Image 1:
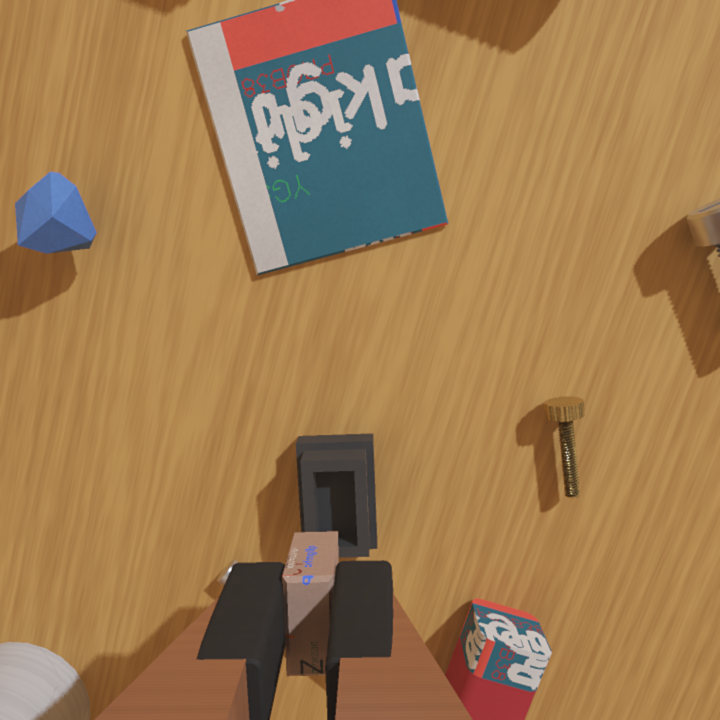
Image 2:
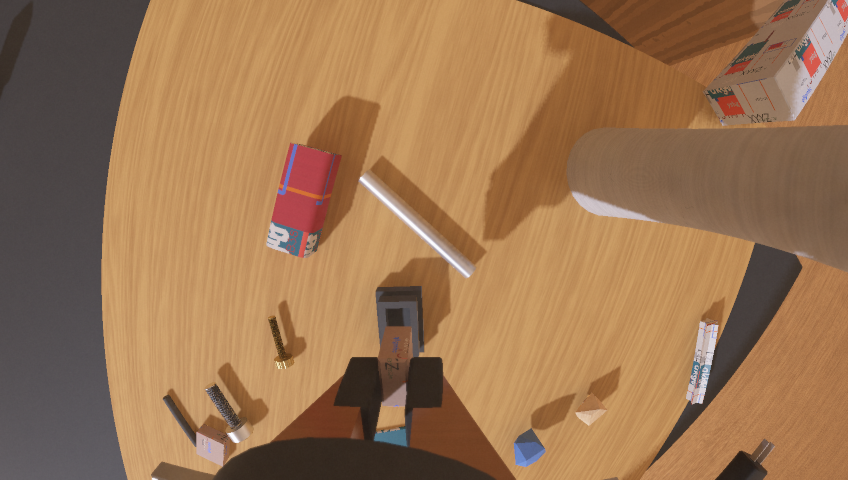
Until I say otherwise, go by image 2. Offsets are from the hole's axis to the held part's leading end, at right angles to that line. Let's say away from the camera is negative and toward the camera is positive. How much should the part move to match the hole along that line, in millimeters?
-4 mm

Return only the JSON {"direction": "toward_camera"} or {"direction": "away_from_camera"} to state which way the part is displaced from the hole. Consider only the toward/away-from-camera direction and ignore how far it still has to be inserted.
{"direction": "toward_camera"}

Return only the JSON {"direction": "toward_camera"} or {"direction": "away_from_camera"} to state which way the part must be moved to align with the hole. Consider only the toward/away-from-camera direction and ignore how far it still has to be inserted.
{"direction": "away_from_camera"}

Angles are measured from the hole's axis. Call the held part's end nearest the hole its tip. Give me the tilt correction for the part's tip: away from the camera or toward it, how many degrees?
Away from the camera, 5°

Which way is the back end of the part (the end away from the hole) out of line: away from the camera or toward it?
Away from the camera

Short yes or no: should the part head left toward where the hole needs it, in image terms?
Yes
